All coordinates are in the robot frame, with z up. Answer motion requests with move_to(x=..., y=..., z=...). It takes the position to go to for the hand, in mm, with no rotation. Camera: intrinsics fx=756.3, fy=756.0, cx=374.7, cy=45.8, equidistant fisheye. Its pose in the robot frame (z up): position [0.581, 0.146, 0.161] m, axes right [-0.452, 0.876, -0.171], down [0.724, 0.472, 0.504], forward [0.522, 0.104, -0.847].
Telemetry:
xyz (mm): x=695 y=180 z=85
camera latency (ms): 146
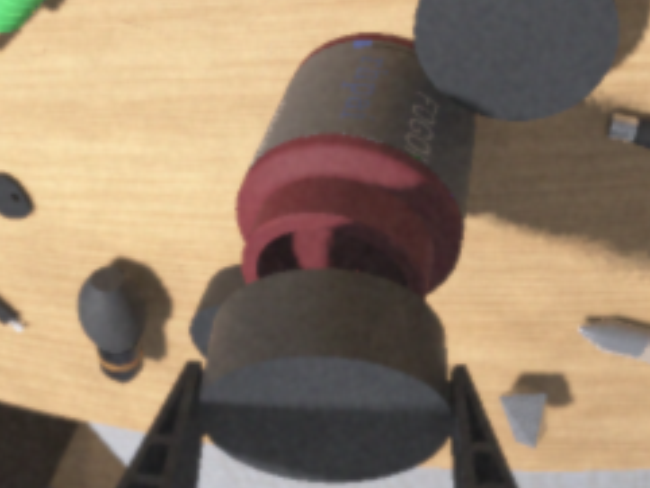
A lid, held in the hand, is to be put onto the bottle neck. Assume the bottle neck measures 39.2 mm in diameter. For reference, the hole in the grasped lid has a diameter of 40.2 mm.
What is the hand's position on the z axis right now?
85 mm
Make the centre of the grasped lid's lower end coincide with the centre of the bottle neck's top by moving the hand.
move_to(x=696, y=178, z=70)
